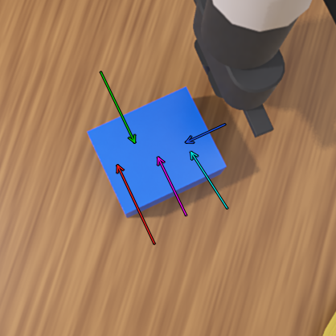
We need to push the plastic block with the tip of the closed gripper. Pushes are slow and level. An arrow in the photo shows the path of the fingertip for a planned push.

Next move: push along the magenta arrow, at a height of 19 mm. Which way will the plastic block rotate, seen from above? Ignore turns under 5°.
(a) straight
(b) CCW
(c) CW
a
